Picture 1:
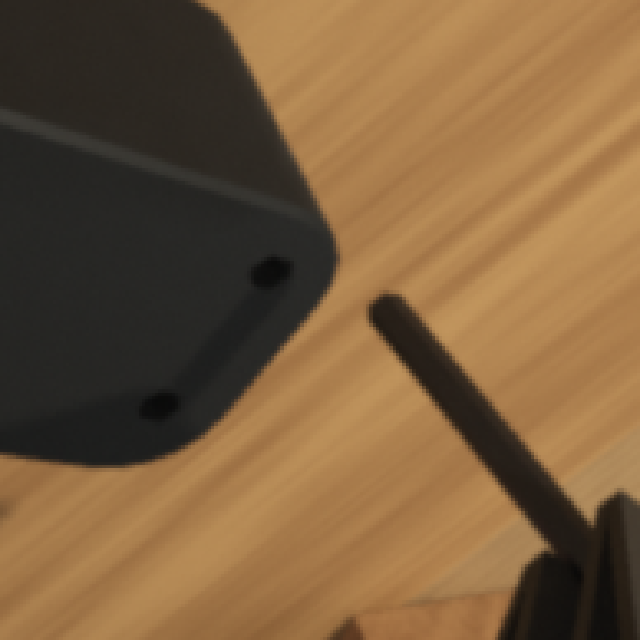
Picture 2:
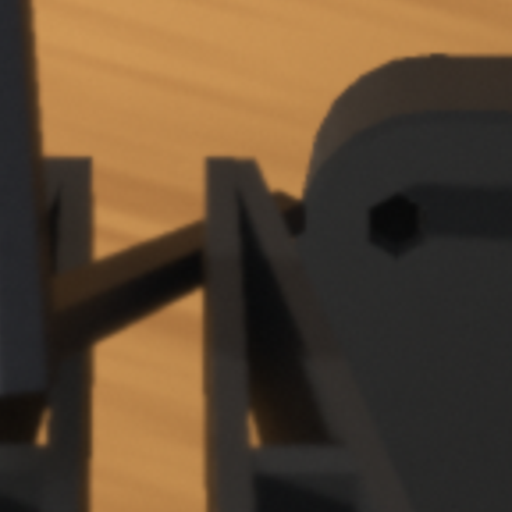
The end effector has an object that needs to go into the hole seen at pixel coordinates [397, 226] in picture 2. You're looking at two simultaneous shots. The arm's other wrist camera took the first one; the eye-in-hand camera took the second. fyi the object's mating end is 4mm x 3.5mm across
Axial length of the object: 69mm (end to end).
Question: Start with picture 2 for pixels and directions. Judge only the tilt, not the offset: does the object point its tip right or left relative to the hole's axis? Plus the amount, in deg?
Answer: 7° right
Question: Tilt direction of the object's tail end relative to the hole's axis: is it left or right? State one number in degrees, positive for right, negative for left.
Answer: -7
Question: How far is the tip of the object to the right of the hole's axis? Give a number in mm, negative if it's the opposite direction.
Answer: -8.3
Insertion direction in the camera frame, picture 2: [0.11, -0.04, 0.99]
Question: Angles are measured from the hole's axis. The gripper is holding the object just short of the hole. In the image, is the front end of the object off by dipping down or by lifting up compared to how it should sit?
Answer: down
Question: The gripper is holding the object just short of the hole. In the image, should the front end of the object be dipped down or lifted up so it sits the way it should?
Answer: up
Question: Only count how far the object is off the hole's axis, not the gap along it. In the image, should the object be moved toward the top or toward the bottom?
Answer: Bottom
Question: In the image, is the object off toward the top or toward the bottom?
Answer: Top
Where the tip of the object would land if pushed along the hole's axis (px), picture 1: (340, 222)
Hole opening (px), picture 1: (270, 274)
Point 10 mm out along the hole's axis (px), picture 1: (303, 345)
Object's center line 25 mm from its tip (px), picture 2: (210, 249)
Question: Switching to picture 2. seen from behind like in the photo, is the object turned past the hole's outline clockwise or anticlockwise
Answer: anticlockwise
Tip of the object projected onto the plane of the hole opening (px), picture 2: (289, 187)
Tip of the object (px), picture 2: (282, 216)
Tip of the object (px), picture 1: (382, 305)
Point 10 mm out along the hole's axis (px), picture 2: (397, 253)
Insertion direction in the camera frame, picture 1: [-0.44, -0.71, 0.55]
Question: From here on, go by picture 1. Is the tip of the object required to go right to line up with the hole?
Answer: No
